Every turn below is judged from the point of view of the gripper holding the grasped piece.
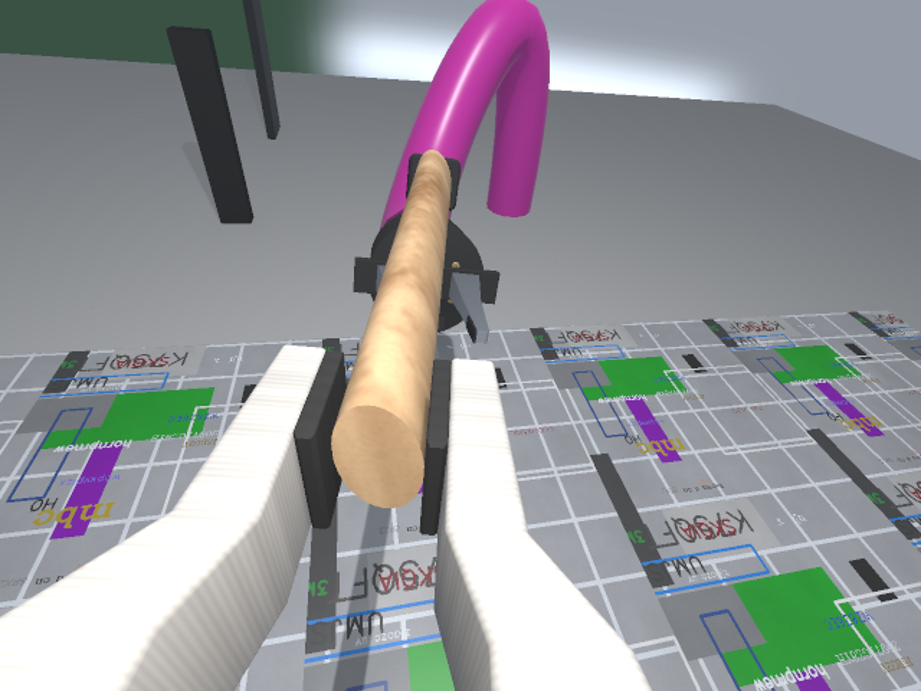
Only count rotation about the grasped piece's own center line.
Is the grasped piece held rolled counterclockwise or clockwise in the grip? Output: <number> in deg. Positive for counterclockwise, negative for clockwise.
7.3

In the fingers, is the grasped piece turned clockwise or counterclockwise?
counterclockwise
